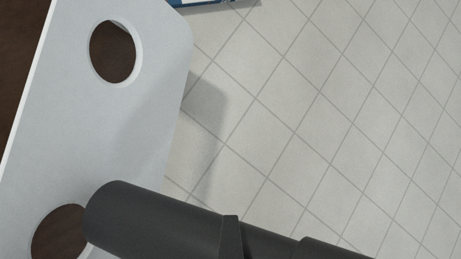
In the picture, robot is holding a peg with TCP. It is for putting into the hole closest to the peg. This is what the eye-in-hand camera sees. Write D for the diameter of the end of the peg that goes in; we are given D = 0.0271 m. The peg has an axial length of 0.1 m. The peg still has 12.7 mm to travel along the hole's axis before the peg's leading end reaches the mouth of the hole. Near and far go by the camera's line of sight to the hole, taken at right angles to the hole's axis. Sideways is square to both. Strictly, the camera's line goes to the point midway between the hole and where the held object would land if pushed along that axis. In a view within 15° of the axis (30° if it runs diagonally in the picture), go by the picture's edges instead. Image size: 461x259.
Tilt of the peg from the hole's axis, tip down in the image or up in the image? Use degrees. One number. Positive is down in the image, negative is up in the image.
-3
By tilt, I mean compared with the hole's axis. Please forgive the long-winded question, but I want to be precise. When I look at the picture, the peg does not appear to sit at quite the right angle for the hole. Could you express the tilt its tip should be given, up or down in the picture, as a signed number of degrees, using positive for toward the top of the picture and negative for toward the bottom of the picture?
-3°
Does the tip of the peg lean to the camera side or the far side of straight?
It leans to the camera side, by 2°.
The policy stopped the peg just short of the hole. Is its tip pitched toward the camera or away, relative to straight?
Its tip is pitched toward the camera.
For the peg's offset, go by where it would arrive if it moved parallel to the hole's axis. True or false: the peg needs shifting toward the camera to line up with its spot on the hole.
True
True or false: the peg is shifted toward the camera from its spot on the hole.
False
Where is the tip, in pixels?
(110, 212)
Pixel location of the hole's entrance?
(66, 238)
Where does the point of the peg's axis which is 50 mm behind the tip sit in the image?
(213, 254)
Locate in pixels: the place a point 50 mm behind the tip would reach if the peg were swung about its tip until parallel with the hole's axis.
(214, 244)
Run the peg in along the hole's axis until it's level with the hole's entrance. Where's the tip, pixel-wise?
(89, 206)
